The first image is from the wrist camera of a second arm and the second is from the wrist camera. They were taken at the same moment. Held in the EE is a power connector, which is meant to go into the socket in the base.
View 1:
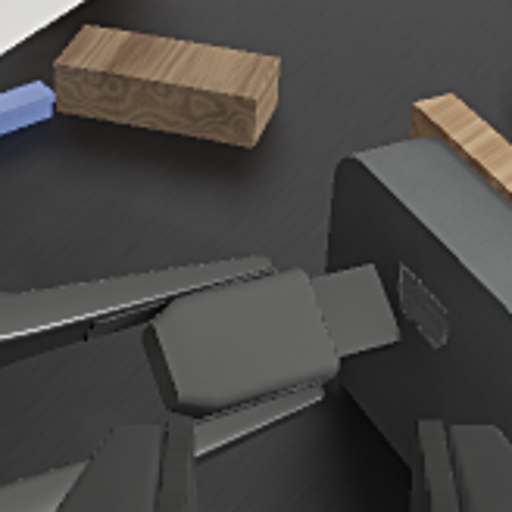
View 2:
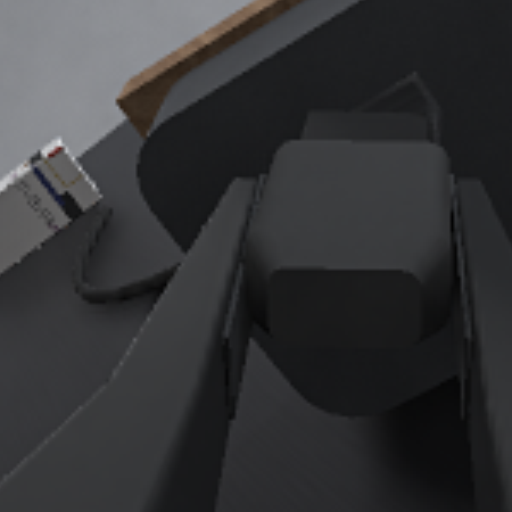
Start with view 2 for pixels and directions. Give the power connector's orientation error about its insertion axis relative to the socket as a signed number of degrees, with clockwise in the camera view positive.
33°
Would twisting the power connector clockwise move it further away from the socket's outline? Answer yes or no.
Yes
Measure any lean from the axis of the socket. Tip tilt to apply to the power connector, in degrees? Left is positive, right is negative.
+2°
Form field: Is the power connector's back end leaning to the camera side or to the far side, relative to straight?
The back end leans 2° to the camera side.
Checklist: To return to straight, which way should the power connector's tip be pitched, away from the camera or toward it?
The tip should be pitched 2° toward the camera.
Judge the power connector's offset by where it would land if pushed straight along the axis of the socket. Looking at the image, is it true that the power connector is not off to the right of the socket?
Yes
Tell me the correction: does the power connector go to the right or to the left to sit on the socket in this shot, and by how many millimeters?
To the right, 2 millimeters
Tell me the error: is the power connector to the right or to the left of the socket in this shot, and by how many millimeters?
To the left, 2 millimeters
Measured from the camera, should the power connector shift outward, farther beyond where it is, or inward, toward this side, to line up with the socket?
Outward
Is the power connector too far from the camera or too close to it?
Too close to the camera, by 3 mm.
